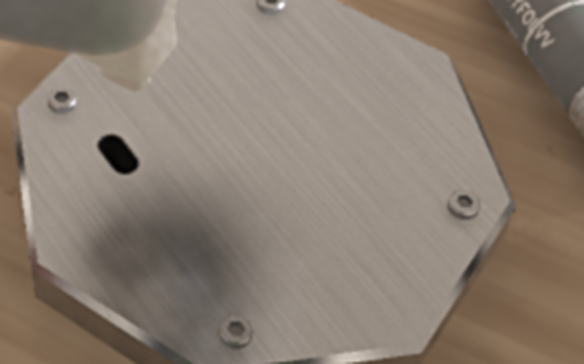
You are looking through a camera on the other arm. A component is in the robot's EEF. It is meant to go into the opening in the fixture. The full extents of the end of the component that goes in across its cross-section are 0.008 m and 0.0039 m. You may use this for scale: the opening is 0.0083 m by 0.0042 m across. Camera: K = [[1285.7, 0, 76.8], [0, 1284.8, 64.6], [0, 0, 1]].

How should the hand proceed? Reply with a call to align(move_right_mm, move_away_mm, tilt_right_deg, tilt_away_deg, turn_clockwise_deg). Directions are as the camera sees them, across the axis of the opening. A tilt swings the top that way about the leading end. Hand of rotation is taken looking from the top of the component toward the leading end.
align(-1.0, 0.8, 1, 0, 26)
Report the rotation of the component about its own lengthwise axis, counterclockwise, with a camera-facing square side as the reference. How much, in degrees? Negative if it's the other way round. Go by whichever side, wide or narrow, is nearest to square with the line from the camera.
-34
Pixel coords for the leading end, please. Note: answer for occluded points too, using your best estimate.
(124, 75)
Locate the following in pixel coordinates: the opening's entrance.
(118, 153)
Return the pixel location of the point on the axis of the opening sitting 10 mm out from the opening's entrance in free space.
(117, 114)
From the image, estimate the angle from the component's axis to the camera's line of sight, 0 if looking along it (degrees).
41°
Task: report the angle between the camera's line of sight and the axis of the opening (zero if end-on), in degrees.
37°
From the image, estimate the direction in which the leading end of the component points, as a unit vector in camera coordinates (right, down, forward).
[0.04, 0.66, 0.75]
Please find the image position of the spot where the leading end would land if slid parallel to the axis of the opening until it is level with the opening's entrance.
(124, 157)
